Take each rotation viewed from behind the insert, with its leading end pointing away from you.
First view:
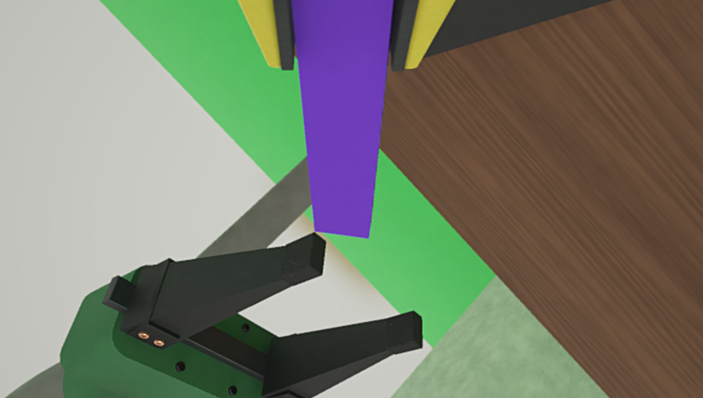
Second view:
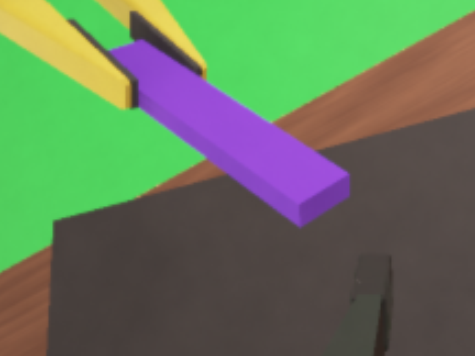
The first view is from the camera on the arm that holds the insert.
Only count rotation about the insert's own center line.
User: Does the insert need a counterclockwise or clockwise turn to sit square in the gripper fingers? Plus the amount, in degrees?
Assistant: 8.8 degrees counterclockwise
